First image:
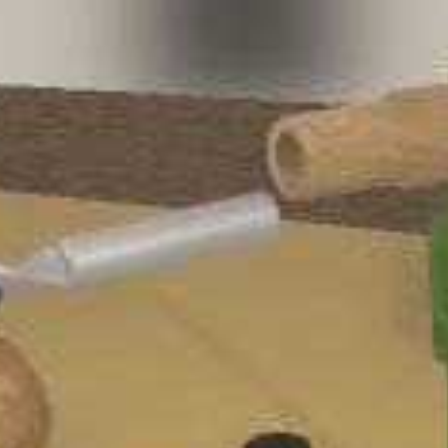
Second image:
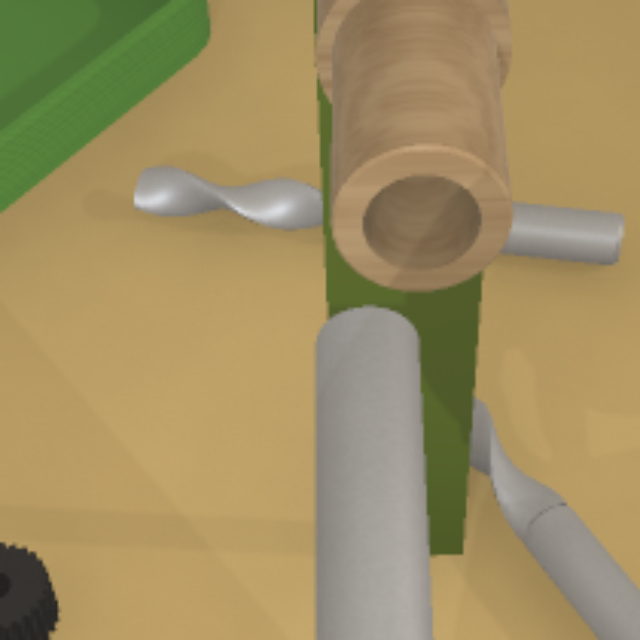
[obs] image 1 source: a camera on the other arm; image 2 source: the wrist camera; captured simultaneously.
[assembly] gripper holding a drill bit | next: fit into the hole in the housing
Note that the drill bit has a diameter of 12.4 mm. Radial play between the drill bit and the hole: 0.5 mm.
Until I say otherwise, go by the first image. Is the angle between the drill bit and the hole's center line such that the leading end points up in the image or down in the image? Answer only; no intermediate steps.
up

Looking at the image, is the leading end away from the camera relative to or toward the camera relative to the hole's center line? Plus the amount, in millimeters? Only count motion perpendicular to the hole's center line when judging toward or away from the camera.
10.8 mm away

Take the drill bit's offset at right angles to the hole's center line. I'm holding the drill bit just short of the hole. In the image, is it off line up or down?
down

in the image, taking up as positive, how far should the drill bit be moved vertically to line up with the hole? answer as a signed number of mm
+12.4 mm
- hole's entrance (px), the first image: (289, 159)
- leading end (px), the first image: (270, 214)
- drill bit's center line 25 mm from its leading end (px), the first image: (179, 237)
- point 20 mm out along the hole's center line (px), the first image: (214, 172)
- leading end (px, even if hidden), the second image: (367, 336)
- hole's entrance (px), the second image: (421, 224)
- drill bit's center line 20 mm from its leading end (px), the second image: (370, 465)
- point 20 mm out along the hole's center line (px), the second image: (427, 349)
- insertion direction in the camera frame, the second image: [0.01, -0.83, 0.56]
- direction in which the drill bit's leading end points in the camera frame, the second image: [0.00, -0.85, 0.53]
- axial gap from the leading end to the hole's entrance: 1.9 mm
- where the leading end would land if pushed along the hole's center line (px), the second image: (366, 325)
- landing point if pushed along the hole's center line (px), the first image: (276, 213)
